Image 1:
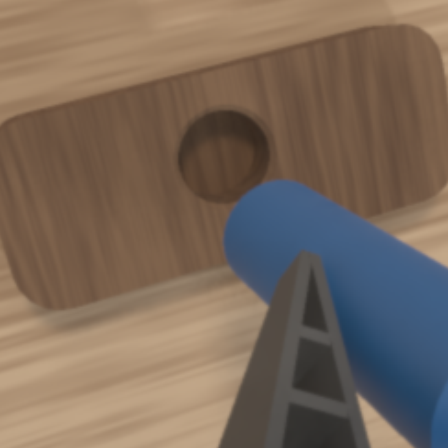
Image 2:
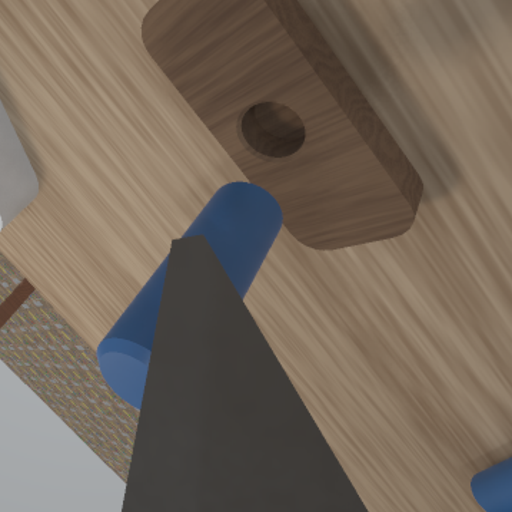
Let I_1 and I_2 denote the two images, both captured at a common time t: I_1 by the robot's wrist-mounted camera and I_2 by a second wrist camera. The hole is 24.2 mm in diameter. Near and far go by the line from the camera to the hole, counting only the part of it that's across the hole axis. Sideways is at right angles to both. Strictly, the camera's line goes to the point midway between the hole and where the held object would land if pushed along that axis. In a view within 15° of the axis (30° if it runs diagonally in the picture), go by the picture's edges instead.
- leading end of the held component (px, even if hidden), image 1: (272, 231)
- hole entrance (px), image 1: (226, 158)
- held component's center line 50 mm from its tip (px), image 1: (418, 341)
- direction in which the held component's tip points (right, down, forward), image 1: [-0.35, -0.26, 0.90]
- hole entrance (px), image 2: (270, 132)
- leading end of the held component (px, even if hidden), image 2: (247, 209)
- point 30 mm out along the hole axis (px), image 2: (239, 179)
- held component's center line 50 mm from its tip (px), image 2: (177, 318)
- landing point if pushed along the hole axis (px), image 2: (295, 133)
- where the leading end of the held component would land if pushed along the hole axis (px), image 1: (216, 192)
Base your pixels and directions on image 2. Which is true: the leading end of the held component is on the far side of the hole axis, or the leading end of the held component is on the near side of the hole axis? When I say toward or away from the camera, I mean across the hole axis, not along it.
near side
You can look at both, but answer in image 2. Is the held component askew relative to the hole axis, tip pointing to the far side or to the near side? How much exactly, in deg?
far side, 8 degrees
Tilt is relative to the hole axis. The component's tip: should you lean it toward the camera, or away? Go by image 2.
toward
